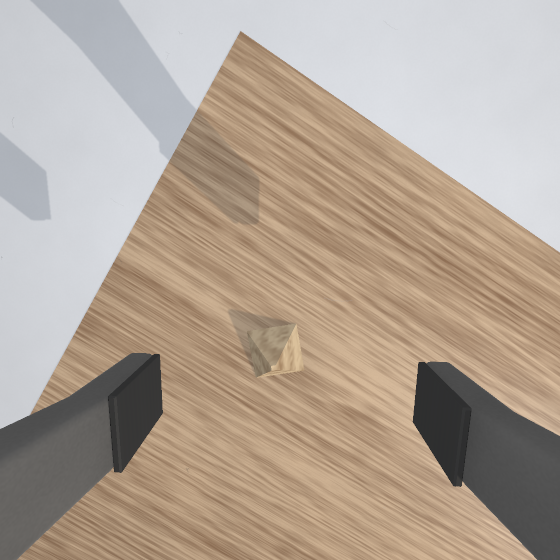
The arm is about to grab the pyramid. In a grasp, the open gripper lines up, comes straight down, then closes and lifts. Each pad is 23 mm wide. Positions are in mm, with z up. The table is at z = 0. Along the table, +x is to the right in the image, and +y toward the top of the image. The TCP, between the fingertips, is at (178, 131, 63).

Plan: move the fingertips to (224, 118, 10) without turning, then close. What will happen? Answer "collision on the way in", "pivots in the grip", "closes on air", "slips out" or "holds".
collision on the way in
